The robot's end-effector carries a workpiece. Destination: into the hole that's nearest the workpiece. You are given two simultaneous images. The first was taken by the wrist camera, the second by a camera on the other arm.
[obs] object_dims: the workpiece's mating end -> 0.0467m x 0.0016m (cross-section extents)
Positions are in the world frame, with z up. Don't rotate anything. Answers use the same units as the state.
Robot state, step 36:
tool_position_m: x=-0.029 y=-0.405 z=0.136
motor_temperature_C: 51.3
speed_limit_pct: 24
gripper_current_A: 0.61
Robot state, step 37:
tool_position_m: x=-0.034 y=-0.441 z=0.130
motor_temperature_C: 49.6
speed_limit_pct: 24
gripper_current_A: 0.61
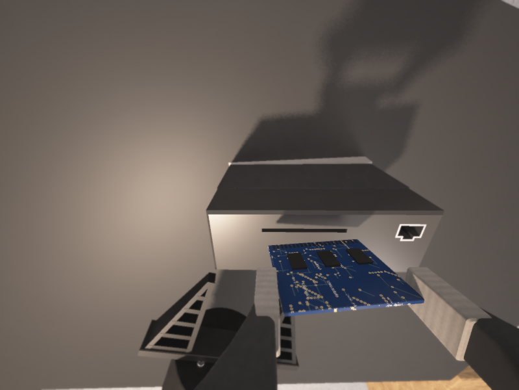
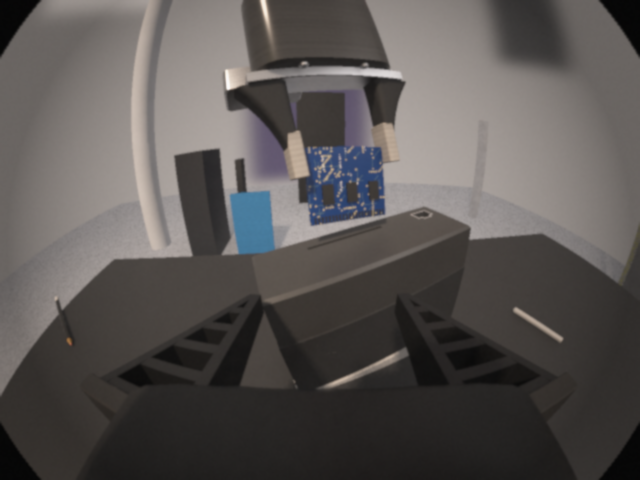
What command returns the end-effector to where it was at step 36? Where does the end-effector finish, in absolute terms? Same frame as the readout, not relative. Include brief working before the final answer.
Now at x=-0.034 y=-0.441 z=0.130
Move by x=0.005 y=0.036 z=0.006
x: -0.034 + 0.005 = -0.029
y: -0.441 + 0.036 = -0.405
z: 0.130 + 0.006 = 0.136
Final answer: x=-0.029 y=-0.405 z=0.136

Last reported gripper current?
0.61 A
